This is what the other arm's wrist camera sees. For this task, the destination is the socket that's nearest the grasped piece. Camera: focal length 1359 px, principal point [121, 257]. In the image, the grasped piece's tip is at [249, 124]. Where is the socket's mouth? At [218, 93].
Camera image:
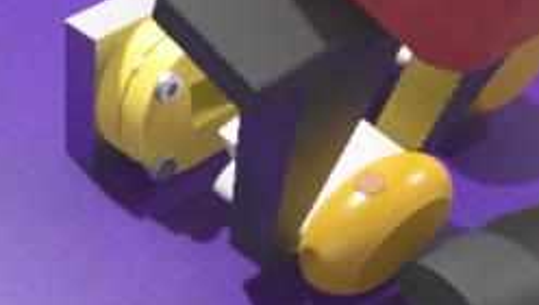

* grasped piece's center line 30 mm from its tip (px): [363, 213]
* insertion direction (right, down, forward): [-0.67, -0.51, 0.53]
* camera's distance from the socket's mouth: 26.5 cm
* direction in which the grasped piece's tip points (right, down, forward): [-0.64, -0.58, 0.51]
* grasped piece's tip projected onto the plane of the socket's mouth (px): [217, 103]
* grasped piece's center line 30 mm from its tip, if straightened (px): [370, 201]
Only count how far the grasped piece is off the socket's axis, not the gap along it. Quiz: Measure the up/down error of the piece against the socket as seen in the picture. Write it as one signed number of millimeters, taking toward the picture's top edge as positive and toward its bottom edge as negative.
-2 mm
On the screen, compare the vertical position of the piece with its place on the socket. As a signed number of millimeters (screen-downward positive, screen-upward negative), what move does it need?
-2 mm
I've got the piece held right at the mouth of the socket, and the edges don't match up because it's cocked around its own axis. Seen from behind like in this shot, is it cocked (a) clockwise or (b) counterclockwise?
b
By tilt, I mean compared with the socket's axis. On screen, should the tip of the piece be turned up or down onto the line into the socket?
down
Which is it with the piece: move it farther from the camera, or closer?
Move it closer to the camera, 1 mm.
